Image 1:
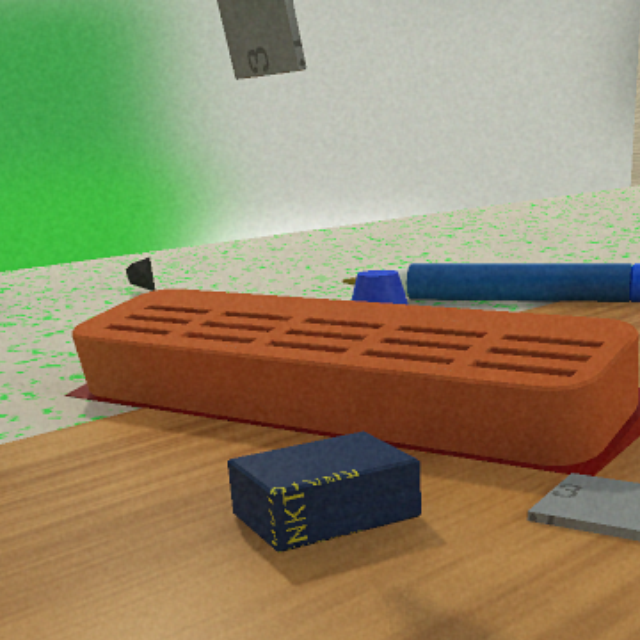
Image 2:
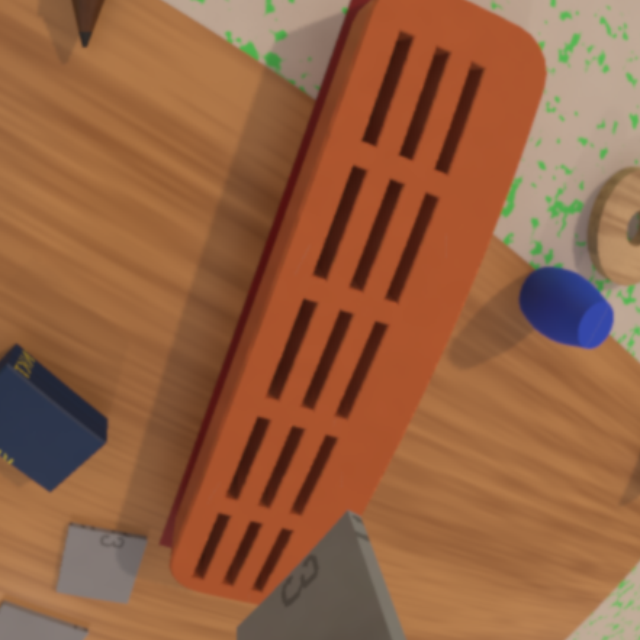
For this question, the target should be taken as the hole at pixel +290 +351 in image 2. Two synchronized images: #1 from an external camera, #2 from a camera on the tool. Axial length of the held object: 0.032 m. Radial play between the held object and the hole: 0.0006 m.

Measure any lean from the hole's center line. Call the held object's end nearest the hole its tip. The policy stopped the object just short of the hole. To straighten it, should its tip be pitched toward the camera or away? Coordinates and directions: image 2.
Its tip should be pitched toward the camera.
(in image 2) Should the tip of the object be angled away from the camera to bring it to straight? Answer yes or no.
no
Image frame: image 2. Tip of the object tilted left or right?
Left
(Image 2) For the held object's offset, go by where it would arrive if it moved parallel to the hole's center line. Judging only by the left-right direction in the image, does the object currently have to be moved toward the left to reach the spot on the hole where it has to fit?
No
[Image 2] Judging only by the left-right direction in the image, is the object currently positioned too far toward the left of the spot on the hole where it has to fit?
Yes
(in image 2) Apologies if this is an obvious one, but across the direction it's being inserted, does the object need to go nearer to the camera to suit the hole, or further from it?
nearer
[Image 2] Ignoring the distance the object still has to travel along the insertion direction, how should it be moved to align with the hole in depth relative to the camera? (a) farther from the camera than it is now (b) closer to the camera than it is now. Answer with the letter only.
b
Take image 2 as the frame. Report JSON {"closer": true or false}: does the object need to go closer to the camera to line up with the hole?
{"closer": true}
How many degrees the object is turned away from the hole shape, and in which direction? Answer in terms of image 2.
16° clockwise
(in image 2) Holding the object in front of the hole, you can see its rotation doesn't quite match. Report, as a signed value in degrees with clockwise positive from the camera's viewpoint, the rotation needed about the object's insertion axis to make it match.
-16 degrees
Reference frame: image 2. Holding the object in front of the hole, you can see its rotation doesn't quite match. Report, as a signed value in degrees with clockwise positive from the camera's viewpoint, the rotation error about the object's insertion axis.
+16 degrees
